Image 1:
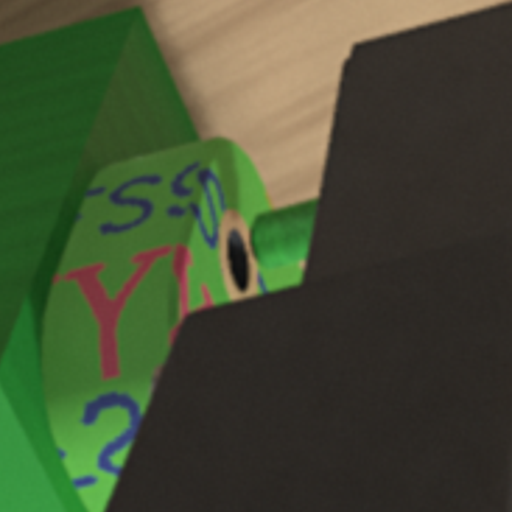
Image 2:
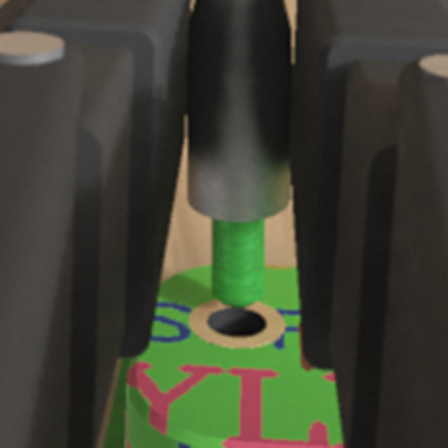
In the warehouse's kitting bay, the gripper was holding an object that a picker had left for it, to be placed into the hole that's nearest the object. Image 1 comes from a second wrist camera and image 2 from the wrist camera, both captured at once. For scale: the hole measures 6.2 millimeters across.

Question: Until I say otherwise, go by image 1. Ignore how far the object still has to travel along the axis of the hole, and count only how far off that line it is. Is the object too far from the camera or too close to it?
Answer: Too far from the camera, by 1.4 mm.
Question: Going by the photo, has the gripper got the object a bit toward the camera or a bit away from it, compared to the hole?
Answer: A bit away from the camera, 1.4 mm.
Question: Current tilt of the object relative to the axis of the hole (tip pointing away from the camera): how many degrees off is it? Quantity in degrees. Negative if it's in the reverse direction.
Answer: 3
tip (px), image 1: (256, 243)
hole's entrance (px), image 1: (238, 260)
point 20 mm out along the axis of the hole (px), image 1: (427, 211)
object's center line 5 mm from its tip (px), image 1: (302, 230)
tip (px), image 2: (237, 298)
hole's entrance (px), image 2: (236, 322)
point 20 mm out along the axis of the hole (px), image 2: (246, 134)
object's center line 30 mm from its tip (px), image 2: (239, 17)
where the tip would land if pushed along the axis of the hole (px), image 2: (237, 313)
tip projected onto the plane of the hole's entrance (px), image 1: (241, 247)
